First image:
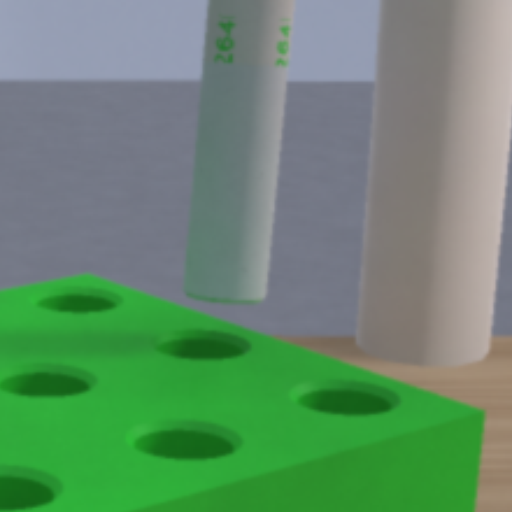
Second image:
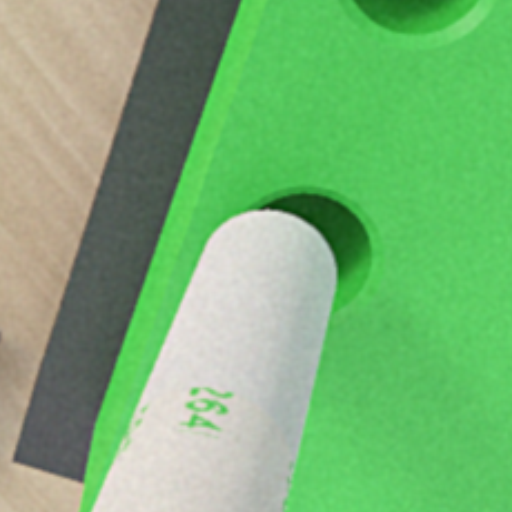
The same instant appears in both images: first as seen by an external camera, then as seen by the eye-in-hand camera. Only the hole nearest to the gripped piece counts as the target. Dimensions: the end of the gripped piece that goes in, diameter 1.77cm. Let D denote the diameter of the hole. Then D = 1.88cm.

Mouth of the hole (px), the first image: (200, 344)
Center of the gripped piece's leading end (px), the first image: (223, 298)
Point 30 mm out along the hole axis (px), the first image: (207, 207)
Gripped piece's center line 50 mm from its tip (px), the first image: (245, 60)
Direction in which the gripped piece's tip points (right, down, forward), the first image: [-0.06, 0.97, 0.23]
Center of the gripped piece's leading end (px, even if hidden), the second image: (269, 271)
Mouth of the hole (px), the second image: (303, 261)
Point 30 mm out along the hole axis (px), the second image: (310, 355)
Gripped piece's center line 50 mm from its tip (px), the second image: (205, 466)
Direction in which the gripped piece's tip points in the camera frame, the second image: [0.20, -0.43, 0.88]
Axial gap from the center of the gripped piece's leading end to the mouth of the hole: 9.7 mm
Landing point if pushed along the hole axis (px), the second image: (268, 244)
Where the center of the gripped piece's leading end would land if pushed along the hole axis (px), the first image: (221, 341)

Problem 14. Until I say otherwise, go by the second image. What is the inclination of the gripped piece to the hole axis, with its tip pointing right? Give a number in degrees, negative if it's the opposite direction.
+8

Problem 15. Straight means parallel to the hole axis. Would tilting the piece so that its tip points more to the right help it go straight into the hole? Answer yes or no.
no

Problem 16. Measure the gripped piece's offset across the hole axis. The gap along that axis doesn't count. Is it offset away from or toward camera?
Toward

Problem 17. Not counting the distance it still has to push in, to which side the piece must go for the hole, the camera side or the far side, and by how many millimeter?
To the far side, 2.8 mm.

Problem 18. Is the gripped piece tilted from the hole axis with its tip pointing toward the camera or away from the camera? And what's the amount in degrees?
Toward, 1°
